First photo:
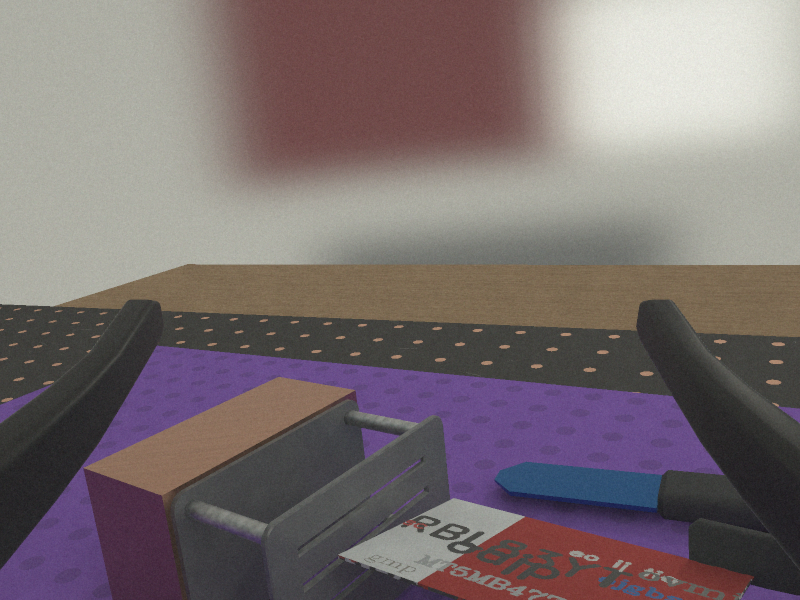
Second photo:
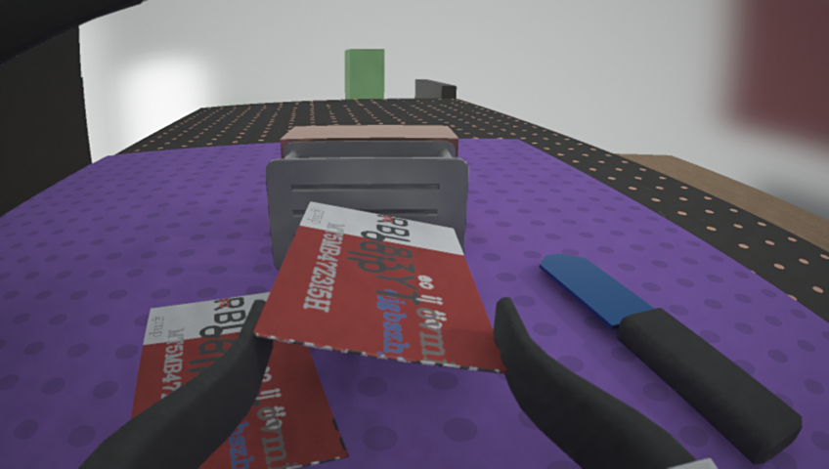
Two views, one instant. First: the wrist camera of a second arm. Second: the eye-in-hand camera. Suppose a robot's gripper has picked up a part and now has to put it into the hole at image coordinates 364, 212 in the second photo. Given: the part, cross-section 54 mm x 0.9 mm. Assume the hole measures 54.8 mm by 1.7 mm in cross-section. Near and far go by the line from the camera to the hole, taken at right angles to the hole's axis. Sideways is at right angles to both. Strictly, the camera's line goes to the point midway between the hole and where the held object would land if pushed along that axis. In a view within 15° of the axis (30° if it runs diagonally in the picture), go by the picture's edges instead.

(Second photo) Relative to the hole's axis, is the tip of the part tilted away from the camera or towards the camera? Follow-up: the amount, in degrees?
0.0°

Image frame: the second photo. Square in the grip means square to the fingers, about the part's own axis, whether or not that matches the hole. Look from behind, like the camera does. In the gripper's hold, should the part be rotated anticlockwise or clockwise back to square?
It should be rotated anticlockwise by 11.6 degrees.

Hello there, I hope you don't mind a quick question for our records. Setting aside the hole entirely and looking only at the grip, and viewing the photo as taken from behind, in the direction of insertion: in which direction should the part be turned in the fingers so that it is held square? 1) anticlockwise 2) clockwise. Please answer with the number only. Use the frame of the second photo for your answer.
1

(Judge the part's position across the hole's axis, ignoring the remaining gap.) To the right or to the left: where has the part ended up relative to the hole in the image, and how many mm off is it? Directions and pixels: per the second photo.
To the right, 6.6 mm

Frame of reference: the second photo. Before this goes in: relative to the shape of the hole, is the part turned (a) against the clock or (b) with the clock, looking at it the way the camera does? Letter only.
b
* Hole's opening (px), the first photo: (372, 533)
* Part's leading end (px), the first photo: (401, 525)
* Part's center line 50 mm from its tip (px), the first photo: (567, 574)
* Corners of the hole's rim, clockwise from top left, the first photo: (306, 583), (426, 487), (427, 492), (307, 588)
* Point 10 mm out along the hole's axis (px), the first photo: (401, 542)
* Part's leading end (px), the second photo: (382, 216)
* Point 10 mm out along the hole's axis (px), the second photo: (363, 221)
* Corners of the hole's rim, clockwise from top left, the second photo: (295, 211), (435, 210), (435, 214), (295, 215)
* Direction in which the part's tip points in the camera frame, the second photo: [-0.07, -0.37, 0.93]
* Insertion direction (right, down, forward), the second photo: [-0.07, -0.37, 0.93]
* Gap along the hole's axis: 5.1 mm
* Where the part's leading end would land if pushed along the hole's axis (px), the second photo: (382, 211)
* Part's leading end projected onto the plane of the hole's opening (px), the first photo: (386, 520)

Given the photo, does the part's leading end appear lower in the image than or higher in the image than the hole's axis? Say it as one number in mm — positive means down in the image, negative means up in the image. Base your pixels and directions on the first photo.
-4.4

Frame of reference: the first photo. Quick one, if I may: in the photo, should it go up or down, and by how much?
Down, 4.4 mm
